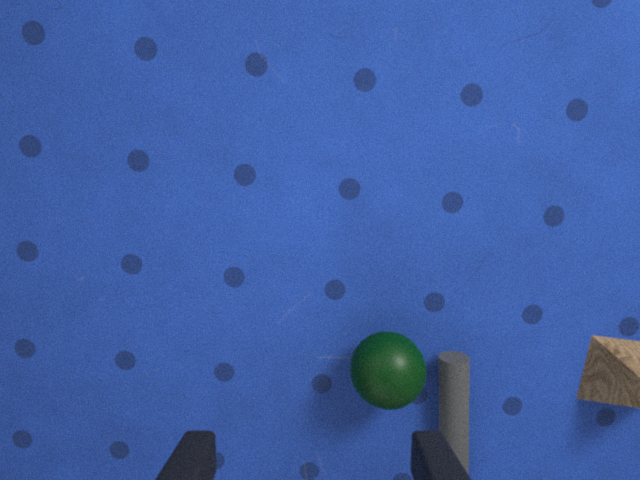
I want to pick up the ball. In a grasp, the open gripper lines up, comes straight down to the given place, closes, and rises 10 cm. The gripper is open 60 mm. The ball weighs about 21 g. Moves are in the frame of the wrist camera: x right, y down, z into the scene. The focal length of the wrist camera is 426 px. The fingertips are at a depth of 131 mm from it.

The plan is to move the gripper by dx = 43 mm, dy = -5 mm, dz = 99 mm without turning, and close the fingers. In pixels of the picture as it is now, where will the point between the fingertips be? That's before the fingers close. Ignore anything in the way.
(395, 351)

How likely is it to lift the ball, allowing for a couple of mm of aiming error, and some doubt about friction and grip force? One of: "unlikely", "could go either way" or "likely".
likely
